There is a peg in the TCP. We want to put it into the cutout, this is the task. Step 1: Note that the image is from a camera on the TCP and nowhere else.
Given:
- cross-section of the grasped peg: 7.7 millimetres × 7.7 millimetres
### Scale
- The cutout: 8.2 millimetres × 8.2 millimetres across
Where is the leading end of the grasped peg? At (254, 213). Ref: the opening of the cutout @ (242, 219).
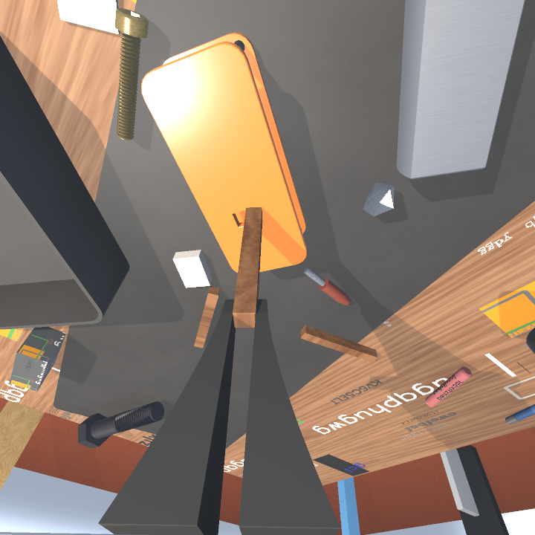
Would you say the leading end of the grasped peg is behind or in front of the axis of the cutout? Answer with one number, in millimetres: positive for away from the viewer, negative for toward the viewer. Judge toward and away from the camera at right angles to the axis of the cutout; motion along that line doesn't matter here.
-4.5
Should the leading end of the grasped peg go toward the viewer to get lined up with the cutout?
no
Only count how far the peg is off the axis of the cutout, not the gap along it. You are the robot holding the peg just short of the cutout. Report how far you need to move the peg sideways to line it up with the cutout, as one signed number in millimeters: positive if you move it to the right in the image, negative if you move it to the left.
-5.2 mm
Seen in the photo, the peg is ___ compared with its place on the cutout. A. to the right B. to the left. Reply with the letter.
A
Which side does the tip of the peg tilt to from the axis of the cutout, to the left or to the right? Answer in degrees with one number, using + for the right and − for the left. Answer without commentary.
-2
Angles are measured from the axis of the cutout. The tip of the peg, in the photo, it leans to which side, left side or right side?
left
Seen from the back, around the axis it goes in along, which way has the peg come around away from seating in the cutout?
Clockwise
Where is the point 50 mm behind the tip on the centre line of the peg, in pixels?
(248, 284)
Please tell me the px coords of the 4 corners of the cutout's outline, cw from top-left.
(232, 214), (247, 210), (253, 223), (238, 227)
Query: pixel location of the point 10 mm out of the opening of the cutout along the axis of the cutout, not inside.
(240, 230)
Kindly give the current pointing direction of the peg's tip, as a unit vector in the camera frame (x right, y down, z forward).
[0.02, -0.66, 0.75]
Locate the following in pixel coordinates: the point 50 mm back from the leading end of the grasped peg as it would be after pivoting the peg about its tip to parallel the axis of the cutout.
(243, 284)
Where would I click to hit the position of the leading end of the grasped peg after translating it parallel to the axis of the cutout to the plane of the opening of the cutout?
(254, 213)
